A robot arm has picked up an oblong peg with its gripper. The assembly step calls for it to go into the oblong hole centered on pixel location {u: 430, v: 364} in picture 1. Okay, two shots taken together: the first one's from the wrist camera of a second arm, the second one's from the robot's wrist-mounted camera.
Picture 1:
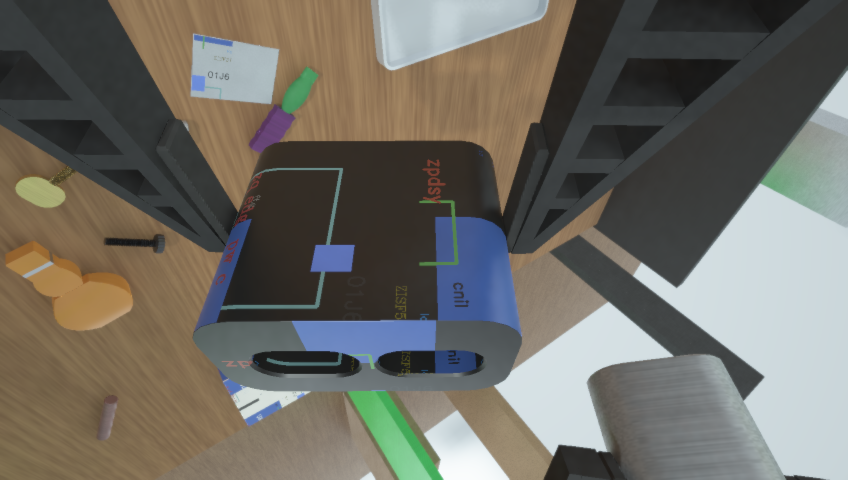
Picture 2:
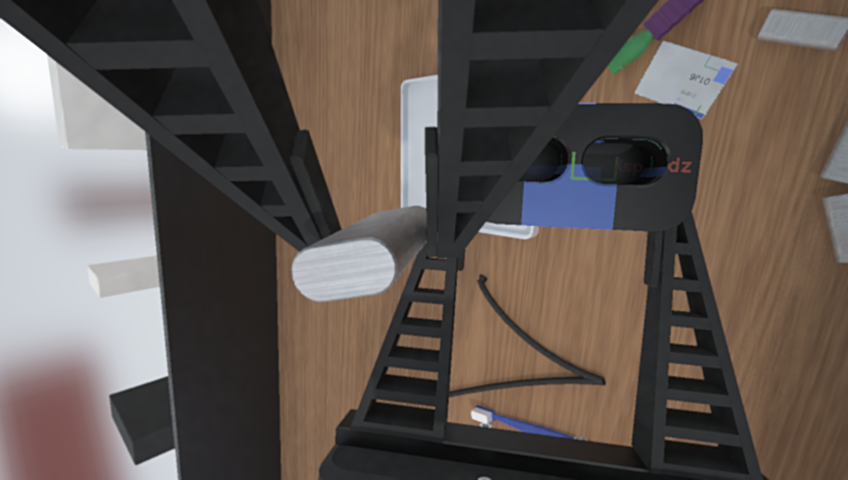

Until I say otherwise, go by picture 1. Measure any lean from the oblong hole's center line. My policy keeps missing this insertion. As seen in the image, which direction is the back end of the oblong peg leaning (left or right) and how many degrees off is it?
Right, 2 degrees

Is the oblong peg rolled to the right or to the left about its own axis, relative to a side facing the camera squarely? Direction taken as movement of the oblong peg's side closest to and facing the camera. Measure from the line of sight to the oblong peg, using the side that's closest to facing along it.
right

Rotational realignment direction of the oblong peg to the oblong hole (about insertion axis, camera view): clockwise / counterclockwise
clockwise

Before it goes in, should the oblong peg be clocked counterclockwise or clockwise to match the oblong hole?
clockwise

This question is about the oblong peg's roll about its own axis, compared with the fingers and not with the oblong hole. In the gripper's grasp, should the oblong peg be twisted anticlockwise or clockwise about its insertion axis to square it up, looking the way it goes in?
Clockwise

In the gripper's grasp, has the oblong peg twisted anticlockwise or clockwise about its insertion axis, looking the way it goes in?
Anticlockwise

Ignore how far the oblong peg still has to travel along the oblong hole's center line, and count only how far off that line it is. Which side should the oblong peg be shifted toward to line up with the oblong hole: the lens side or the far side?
the far side
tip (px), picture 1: (651, 372)
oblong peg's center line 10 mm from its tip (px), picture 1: (682, 447)
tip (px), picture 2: (400, 226)
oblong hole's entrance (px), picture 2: (528, 159)
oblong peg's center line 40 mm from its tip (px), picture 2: (344, 269)
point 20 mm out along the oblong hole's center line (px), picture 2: (537, 155)
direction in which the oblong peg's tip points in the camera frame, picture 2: [0.17, -0.20, 0.96]
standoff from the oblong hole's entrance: 8.9 mm
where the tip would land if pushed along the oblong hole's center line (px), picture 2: (407, 223)
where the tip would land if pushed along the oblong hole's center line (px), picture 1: (631, 317)

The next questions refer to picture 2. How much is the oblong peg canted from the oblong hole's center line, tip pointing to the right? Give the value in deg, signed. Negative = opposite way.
+1
